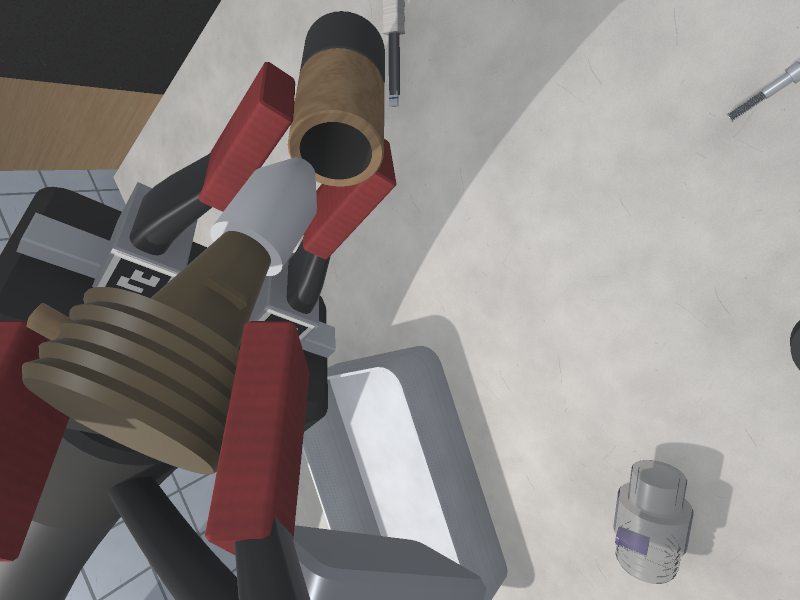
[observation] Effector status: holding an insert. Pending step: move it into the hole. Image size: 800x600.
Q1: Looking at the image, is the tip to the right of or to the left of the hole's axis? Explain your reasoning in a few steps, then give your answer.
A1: Tip at [302, 169], hole at [336, 152]
Gap along the axis ≈ 1.6 mm
Pushed straight in, it lands at [302, 164]
Its miss has a component of 31.8 px left
Scale that way ≈ 4.74 px/mm
Offset = 31.8 / 4.74 = 6.7 mm
Final answer: left
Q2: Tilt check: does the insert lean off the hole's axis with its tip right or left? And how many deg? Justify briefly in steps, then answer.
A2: Tip at [302, 169]
50 mm back along its center line: [167, 365]
If it were straight, that would be at [271, 383]
The difference has a component of 109.3 px left
At about 6.47 px/mm, that's 109.3 / 6.47 = 16.9 mm
Its tail end leans asin(16.9 / 50) = 20° that way, so its tip points right
Final answer: right, 20 degrees
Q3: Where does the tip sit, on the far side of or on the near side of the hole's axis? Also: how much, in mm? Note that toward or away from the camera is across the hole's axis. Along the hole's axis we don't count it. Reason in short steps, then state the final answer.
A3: Tip at [302, 169], hole at [336, 152]
Gap along the axis ≈ 1.6 mm
Pushed straight in, it lands at [302, 164]
Its miss has a component of 17.4 px to the far side
Scale that way ≈ 3.61 px/mm
Offset = 17.4 / 3.61 = 4.8 mm
Final answer: far side, 4.8 mm
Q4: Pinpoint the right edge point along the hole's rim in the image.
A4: [371, 158]
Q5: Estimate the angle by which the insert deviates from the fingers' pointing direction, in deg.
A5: 20 degrees
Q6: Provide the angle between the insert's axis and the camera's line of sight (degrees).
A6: 50 degrees
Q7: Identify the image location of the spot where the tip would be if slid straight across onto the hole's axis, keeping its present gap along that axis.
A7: [335, 157]
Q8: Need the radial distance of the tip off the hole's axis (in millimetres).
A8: 8.3 mm
